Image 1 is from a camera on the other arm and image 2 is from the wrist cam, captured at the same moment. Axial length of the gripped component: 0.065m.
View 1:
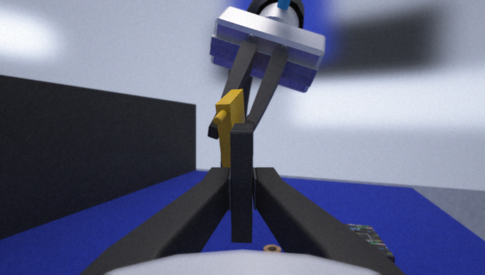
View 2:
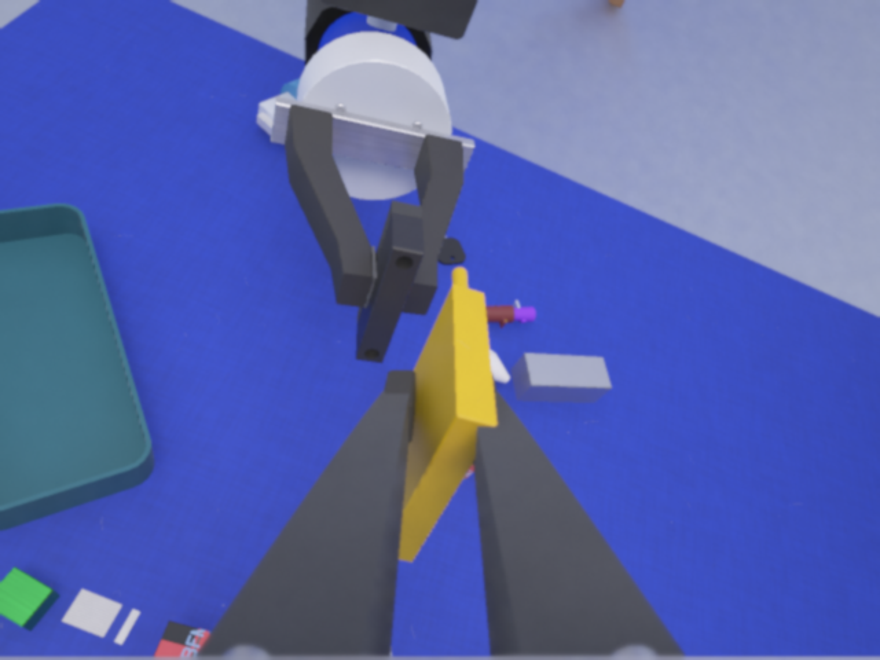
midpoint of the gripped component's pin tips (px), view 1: (220, 157)
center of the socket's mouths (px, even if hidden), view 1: (244, 172)
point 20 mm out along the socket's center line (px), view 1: (245, 160)
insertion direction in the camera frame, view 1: [-0.05, 0.22, -0.97]
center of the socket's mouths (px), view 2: (387, 311)
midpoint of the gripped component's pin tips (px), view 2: (434, 327)
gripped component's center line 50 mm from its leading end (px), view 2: (432, 447)
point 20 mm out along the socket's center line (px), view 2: (387, 358)
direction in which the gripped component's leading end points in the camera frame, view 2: [0.00, -0.62, 0.79]
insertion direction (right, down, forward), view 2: [-0.06, -0.75, 0.66]
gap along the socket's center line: 8.8 mm
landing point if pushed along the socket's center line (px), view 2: (432, 308)
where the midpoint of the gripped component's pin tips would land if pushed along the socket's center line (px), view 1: (218, 162)
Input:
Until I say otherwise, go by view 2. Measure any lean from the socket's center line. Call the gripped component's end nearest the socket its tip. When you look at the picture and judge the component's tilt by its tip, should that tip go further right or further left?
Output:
The tip should go further left.
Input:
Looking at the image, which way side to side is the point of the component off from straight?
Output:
Right
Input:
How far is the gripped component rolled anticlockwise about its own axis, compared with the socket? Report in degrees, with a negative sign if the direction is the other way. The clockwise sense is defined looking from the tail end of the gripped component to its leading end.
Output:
-3
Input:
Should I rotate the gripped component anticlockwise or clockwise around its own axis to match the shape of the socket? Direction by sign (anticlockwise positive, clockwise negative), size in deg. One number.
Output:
+3
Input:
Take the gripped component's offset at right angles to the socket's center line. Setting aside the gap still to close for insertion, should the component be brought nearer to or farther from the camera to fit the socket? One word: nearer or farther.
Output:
farther
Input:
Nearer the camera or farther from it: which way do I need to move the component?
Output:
Farther from it.
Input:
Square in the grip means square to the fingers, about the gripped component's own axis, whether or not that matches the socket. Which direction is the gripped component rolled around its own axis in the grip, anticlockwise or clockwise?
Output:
clockwise
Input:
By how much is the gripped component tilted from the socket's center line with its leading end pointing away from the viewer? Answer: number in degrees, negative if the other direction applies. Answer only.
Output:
+10
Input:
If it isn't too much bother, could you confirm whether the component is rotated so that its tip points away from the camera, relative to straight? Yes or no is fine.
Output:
Yes
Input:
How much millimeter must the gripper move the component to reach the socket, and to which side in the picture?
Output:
15.1 mm to the left
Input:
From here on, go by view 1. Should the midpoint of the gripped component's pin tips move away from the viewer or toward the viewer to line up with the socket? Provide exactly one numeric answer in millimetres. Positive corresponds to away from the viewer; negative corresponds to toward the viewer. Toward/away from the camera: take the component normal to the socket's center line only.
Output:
+1.2
